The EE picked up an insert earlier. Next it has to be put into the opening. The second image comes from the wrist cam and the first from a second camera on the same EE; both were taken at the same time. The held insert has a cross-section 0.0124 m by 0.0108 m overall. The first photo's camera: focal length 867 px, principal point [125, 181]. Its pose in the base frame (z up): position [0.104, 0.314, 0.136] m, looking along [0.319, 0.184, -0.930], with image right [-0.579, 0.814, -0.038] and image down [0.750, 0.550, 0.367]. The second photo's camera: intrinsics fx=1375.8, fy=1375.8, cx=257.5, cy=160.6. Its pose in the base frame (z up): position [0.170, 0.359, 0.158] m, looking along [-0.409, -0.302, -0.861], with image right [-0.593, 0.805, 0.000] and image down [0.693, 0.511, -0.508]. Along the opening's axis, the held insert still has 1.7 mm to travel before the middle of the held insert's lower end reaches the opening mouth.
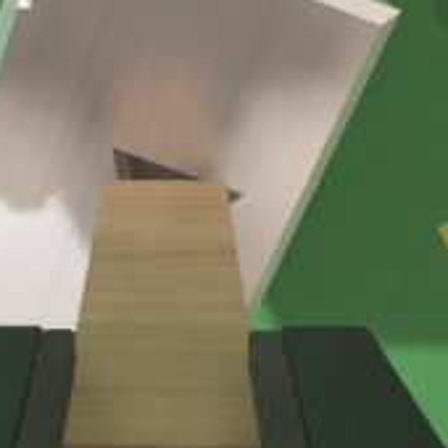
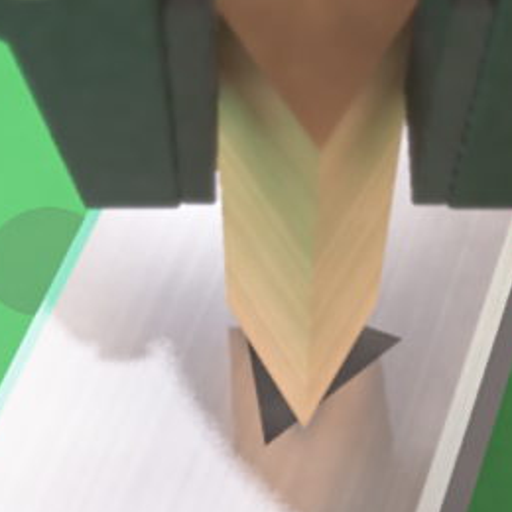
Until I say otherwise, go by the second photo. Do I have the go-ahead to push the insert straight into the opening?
No. Twist the insert 21 deg clockwise, as seen from its tail end. Then guide it straight in.
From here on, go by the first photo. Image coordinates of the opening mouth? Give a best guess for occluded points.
[164, 206]
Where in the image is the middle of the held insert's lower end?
[164, 212]
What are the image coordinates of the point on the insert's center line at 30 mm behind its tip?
[162, 378]
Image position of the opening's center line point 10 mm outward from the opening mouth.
[164, 248]
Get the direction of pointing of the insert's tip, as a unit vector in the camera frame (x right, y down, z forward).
[0.05, -0.36, 0.93]
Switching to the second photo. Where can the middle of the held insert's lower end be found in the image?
[302, 344]
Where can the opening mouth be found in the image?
[301, 353]
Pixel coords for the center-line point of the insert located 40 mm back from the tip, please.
[315, 63]
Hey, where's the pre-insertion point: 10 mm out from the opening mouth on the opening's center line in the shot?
[305, 302]
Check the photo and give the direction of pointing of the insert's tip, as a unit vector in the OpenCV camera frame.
[0.01, 0.51, 0.86]
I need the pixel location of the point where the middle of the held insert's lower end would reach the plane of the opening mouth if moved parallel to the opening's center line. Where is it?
[302, 352]
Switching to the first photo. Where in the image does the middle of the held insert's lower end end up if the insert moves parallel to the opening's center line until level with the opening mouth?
[164, 205]
